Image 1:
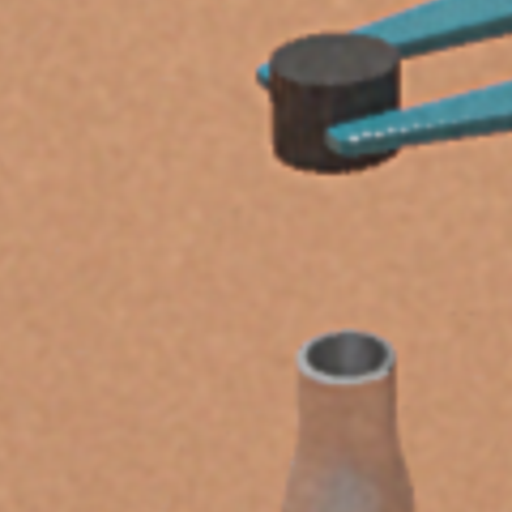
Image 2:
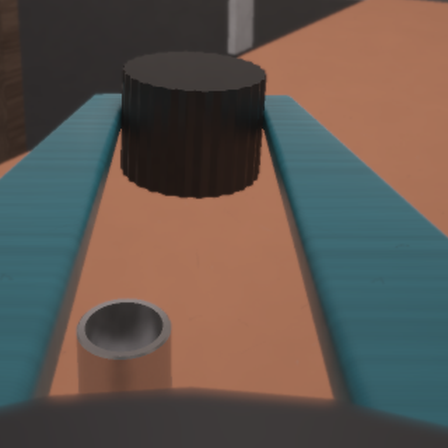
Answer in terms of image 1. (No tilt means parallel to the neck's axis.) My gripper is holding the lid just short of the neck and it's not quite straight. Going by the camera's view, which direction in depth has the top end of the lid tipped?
Away from the camera
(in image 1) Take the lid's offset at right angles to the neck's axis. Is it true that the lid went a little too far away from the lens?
Yes
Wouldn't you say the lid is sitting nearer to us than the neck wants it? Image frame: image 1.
No
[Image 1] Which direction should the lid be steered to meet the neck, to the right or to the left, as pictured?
It should be steered to the right.
